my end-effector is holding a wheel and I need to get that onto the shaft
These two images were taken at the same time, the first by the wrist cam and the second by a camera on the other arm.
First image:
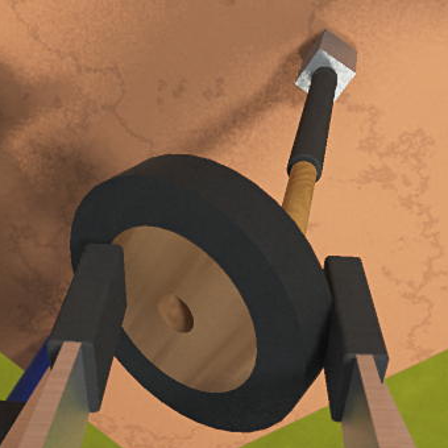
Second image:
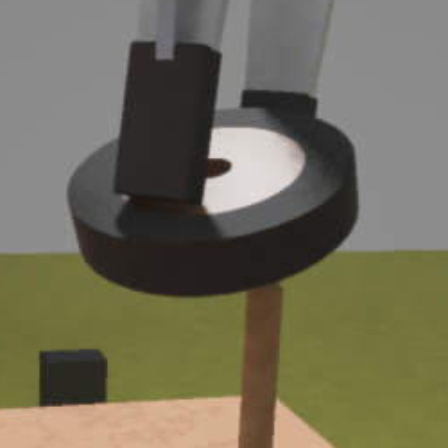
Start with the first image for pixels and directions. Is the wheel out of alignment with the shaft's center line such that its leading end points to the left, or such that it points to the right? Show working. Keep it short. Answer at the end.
Leading end at (212, 282)
10 mm back along its center line: (178, 310)
If it were straight, that would be at (198, 317)
The difference has a component of 21.9 px to the left
At about 5.71 px/mm, that's 21.9 / 5.71 = 3.8 mm
Its rear end leans asin(3.8 / 10) = 22° that way, so its leading end points to the right
Final answer: right
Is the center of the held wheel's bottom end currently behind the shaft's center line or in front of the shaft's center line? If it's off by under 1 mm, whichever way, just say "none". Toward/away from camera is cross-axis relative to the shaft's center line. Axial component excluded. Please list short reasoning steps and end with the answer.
The first image: leading end at (212, 282), shaft at (281, 274)
The second image: leading end at (218, 222), shaft at (265, 282)
Let g be the gap along the axis, d the offset away from the first image's camera, and s the offset to the right in the first image
s ≈ -12.6 mm
In the first image it looks 4.4 mm out along the axis: 0.6 g + 0.8 d + 0.07 s = 4.4
In the second image it looks 10.4 mm out along the axis: 0.98 g - 0.11 d + 0.16 s = 10.4
Solving: g = 12.4 mm, d = -2.7 mm
Final answer: in front
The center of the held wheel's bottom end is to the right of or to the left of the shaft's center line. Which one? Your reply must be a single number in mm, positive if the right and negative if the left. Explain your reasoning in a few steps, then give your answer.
Leading end at (212, 282), shaft at (281, 274)
Gap along the axis ≈ 12.4 mm
Pushed straight on, it lands at (225, 246)
Its miss has a component of 60.9 px to the left
Scale that way ≈ 4.84 px/mm
Offset = 60.9 / 4.84 = 12.6 mm
Final answer: -12.6
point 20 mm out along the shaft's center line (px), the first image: (266, 339)
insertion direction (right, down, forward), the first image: [0.17, -0.53, 0.83]
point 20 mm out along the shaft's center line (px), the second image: (271, 178)
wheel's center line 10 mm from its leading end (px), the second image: (210, 172)
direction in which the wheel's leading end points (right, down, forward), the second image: [0.13, 0.80, 0.58]
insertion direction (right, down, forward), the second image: [-0.05, 0.96, 0.27]
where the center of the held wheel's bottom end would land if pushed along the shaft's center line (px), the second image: (215, 288)
